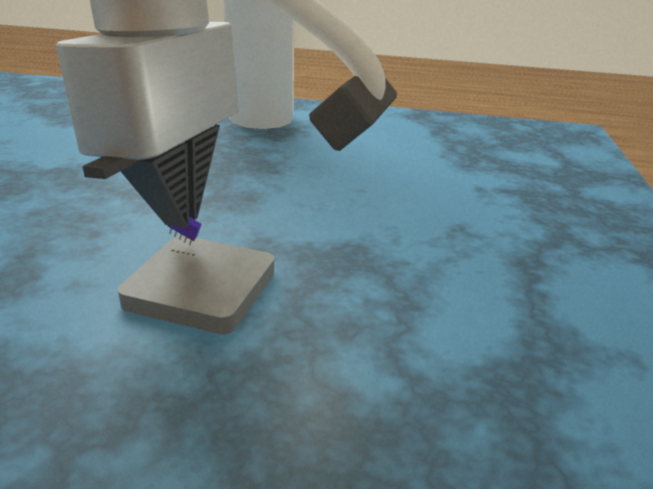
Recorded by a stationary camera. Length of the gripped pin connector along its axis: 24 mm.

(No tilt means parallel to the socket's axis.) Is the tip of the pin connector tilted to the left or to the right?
The tip is tilted to the left.
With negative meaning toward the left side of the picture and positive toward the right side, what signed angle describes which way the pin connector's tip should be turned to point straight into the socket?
+12.2°
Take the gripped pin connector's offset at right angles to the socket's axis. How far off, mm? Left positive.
1.1 mm
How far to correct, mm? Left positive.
-1.1 mm
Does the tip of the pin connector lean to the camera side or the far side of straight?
It leans to the far side, by 29.4°.
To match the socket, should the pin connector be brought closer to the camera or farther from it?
Closer
